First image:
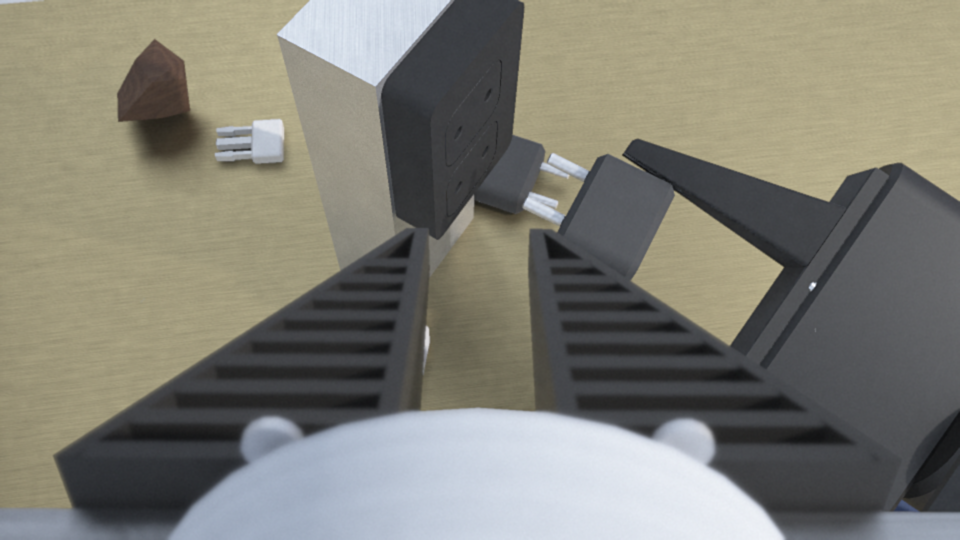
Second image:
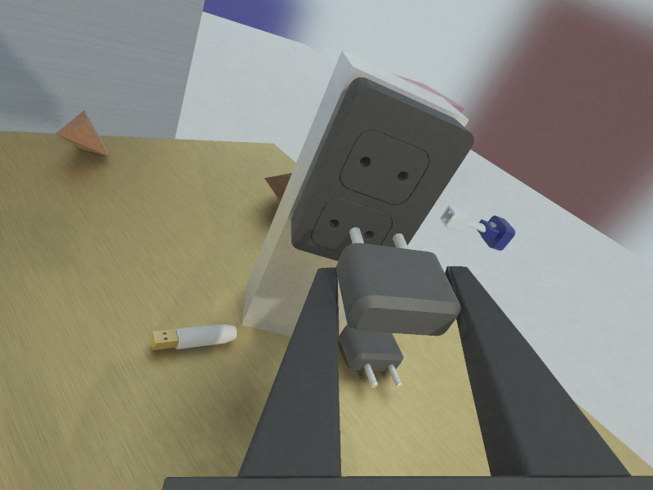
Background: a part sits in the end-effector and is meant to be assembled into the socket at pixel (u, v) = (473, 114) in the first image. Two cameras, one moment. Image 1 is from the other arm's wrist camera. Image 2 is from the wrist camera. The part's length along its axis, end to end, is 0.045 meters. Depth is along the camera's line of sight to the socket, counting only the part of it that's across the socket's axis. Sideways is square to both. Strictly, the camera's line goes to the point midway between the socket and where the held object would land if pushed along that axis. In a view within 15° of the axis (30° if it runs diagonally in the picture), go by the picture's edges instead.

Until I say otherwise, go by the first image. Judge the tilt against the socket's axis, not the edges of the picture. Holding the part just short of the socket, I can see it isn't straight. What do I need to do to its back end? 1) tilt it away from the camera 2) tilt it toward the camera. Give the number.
2
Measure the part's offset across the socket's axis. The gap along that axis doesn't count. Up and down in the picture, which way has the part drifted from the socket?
Down
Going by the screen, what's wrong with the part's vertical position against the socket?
It's low
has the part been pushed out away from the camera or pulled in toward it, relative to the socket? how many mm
pushed out away from the camera, 14.1 mm
